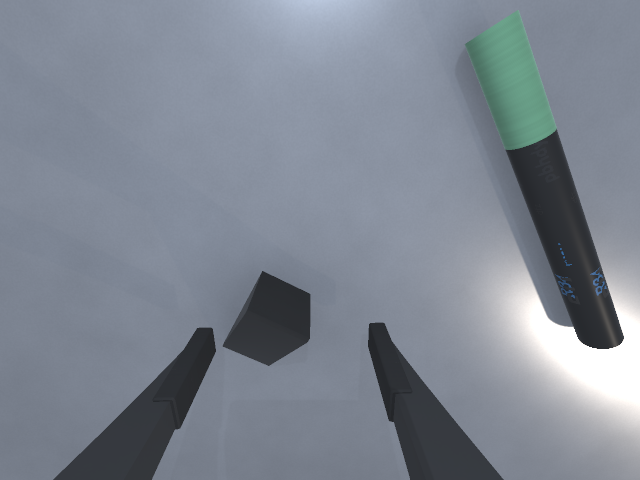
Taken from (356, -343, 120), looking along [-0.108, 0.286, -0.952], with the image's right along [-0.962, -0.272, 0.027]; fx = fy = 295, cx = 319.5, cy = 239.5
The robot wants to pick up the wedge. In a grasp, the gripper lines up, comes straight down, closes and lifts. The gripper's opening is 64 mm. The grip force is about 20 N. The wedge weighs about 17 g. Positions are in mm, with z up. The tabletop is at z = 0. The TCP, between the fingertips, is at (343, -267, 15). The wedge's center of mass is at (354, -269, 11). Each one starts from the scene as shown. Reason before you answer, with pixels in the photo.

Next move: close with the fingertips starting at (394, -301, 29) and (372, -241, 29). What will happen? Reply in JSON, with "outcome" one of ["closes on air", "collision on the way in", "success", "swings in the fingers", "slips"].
Open fingertips: (161, 242) and (200, 398)
Their height above the table: 29 mm
Way in: clear.
Between the pads: nothing. They close 16 mm to the side of it.
Answer: {"outcome": "closes on air"}

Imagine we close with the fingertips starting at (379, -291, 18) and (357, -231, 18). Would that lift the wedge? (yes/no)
Open fingertips: (215, 267) and (241, 402)
Their height above the table: 18 mm
Way in: clear.
The fingers overlap it by 4 mm from their tips.
They meet a corner or a slope.
That's too steep for friction to hold.
Answer: no

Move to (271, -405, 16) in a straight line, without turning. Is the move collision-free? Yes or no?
Path of the gripper's tip: (291, 337) to (630, 18)
Height above the table: 15 mm to 16 mm
After 10 mm, a finger hits the wedge at (230, 334).
Answer: No

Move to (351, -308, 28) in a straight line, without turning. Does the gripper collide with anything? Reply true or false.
Path of the gripper's tip: (291, 337) to (295, 255)
Height above the table: 15 mm to 28 mm
Nothing is in the way.
Answer: false
